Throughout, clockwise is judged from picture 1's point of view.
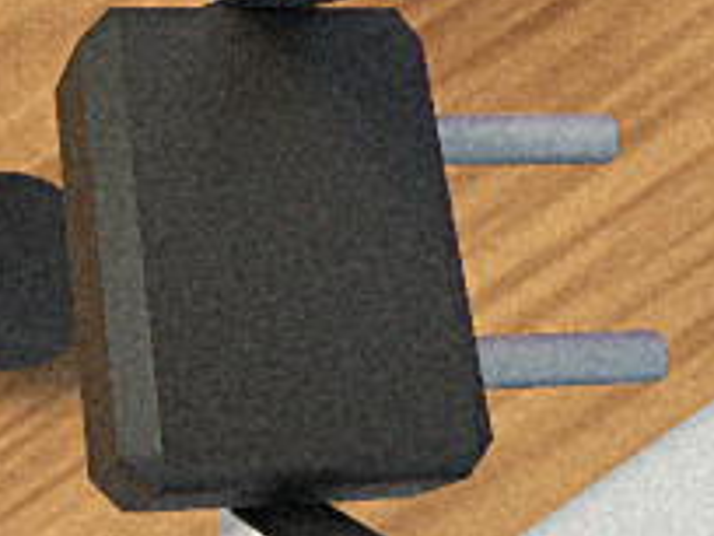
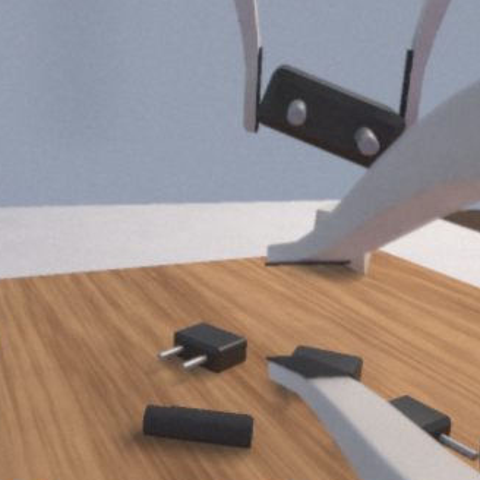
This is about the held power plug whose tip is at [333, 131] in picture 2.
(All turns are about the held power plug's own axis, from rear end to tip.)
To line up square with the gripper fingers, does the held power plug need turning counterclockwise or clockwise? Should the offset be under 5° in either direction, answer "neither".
clockwise
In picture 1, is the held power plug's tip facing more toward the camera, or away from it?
away
